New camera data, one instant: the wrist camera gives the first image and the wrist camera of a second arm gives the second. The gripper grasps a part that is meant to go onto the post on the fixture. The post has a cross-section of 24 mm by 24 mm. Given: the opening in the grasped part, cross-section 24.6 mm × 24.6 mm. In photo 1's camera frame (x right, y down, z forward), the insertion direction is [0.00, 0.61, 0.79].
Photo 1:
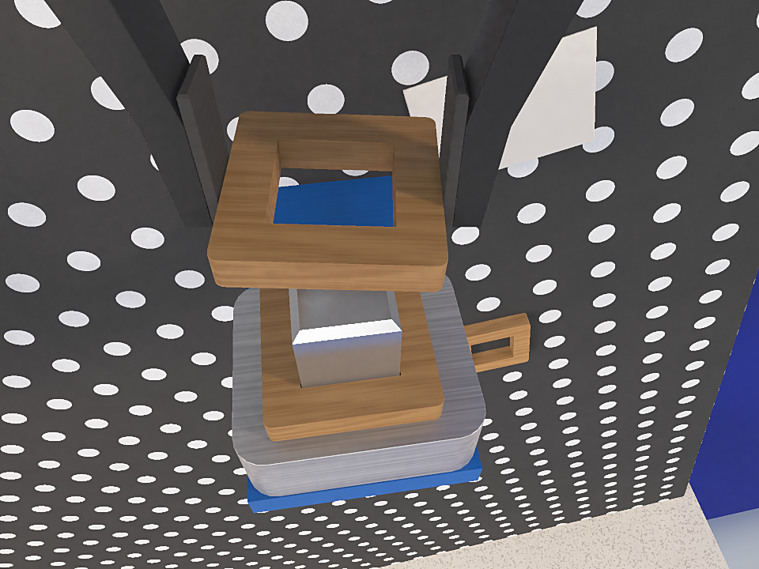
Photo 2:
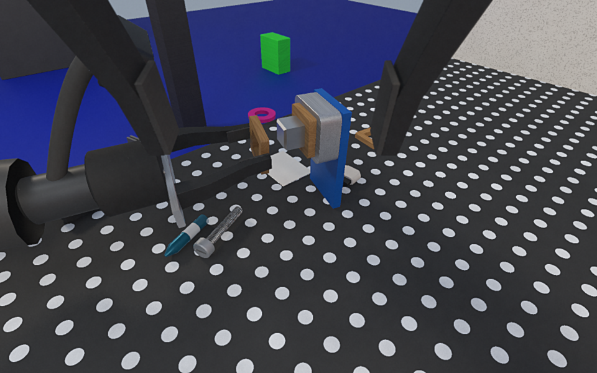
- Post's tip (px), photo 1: (341, 288)
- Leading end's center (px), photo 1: (334, 208)
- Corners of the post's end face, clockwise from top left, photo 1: (294, 260), (378, 250), (391, 319), (299, 330)
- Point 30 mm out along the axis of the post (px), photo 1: (332, 191)
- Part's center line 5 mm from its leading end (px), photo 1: (333, 191)
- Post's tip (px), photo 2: (280, 134)
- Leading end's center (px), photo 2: (263, 144)
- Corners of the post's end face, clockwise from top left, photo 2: (276, 121), (283, 130), (284, 148), (277, 138)
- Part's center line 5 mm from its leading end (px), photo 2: (258, 145)
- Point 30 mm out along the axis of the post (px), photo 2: (251, 140)
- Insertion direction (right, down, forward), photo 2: [0.92, -0.24, 0.32]
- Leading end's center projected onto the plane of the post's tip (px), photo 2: (280, 140)
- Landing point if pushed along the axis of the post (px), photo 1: (339, 264)
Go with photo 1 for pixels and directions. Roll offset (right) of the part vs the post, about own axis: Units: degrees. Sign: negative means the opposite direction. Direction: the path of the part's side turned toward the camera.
-8
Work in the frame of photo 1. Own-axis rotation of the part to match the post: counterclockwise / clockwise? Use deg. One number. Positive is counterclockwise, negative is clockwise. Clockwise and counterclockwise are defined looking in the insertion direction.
8
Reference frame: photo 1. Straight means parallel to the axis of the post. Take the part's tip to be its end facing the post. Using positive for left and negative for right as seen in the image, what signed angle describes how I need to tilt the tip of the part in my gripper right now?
-2°
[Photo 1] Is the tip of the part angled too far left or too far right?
Too far left
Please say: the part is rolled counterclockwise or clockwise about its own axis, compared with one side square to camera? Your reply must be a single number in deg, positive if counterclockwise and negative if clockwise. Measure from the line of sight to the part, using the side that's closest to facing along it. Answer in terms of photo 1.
-4
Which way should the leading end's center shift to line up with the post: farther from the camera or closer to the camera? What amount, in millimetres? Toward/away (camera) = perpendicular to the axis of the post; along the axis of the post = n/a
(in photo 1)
Closer, 7.0 mm
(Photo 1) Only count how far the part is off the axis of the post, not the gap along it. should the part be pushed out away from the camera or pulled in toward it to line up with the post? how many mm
pulled in toward the camera, 7.0 mm
